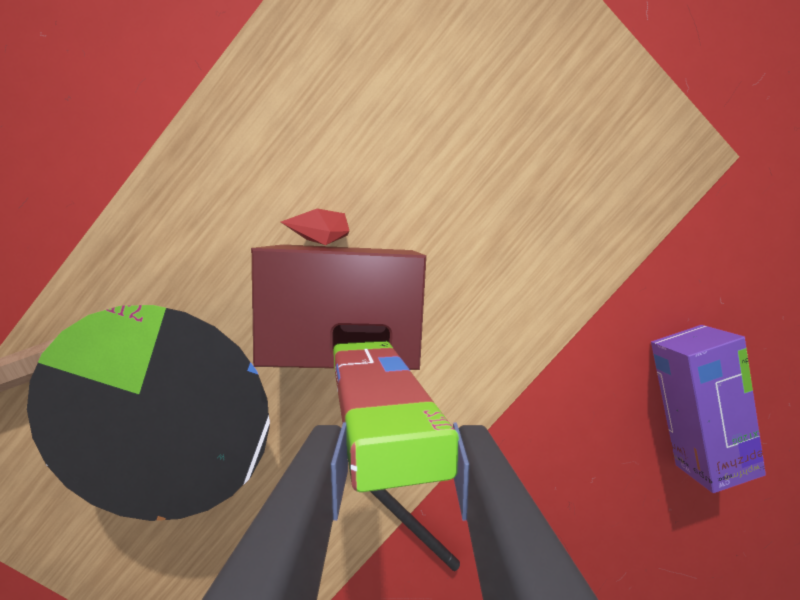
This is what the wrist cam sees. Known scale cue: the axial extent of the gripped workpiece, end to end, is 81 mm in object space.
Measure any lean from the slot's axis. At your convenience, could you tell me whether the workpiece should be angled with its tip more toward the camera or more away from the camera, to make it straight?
Toward
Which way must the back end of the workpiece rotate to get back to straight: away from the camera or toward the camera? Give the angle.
Away from the camera, 3°
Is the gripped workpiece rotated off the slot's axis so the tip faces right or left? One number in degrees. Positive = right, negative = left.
-8
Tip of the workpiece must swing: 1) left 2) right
2
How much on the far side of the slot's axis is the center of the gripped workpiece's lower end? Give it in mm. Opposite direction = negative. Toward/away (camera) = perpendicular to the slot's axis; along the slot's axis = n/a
+0.5
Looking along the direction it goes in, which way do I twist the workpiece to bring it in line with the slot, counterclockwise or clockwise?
Twist it 3° clockwise.
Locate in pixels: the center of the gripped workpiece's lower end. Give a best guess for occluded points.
(362, 356)
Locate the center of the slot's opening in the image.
(361, 341)
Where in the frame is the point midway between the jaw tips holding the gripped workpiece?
(400, 446)
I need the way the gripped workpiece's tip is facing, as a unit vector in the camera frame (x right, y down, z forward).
[-0.21, -0.14, 0.97]
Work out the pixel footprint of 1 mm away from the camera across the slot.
2.1
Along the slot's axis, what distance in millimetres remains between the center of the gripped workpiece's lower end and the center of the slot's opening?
20.3 mm
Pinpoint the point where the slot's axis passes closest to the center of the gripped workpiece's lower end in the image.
(359, 355)
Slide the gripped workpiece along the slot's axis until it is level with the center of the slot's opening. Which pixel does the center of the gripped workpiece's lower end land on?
(363, 342)
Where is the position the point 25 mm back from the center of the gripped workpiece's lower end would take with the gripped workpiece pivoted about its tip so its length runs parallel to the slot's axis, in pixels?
(360, 378)
